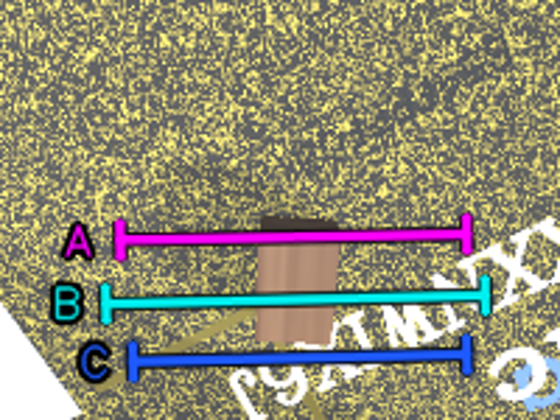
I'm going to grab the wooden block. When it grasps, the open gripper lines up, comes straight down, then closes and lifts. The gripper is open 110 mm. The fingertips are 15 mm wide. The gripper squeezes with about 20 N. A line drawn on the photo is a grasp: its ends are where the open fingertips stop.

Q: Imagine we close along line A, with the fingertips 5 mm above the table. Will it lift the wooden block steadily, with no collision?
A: Yes.
